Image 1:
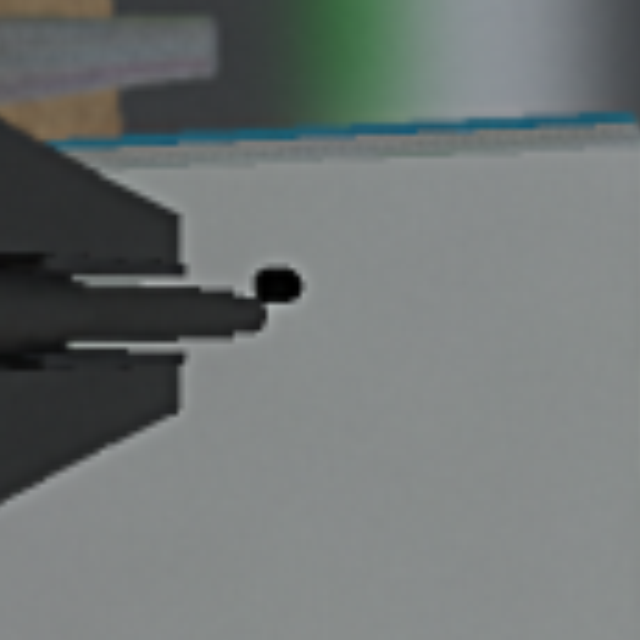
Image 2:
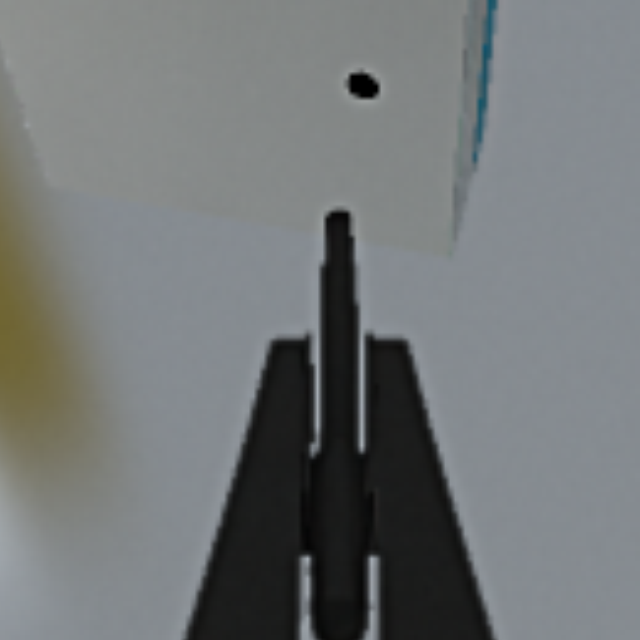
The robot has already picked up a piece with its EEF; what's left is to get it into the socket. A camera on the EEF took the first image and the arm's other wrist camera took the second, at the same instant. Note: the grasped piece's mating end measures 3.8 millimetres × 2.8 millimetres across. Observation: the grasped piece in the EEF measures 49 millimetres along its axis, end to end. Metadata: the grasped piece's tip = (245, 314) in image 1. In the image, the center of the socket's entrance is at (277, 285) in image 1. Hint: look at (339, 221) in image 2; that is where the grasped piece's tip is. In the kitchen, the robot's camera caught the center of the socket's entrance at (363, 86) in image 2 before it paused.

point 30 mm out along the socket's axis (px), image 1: (223, 377)
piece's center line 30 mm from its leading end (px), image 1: (52, 312)
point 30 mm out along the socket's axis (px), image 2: (295, 315)
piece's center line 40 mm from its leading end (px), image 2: (339, 536)
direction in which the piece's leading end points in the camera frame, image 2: [0.02, -0.74, 0.67]
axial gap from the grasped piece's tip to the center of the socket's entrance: 0.0181 m
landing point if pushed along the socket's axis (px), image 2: (377, 87)
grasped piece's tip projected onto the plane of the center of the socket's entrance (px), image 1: (275, 266)
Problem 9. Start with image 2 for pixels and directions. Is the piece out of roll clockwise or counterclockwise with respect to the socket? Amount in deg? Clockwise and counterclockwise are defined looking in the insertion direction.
Can't tell exactly from this view: probably between 17° clockwise and 14° counterclockwise. I'd look again from closer, or from another side.
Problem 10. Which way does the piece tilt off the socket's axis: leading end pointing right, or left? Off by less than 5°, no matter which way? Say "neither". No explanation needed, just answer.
left
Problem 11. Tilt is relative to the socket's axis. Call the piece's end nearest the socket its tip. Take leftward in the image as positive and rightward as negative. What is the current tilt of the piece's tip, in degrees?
10°
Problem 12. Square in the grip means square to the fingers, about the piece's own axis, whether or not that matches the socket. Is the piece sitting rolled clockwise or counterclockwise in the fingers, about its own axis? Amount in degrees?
Hard to tell from this view: somewhere between 16° clockwise and 14° counterclockwise. I'd look again from closer, or from another side.
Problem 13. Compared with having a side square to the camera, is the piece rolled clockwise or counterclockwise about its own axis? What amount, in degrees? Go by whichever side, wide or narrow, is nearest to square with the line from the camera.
Hard to tell from this view: probably between 30° clockwise and 21° counterclockwise. I'd look again from closer, or from another side.
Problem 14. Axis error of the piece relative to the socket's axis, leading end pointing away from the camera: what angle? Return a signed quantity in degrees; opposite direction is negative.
17
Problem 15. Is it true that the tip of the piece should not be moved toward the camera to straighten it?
No
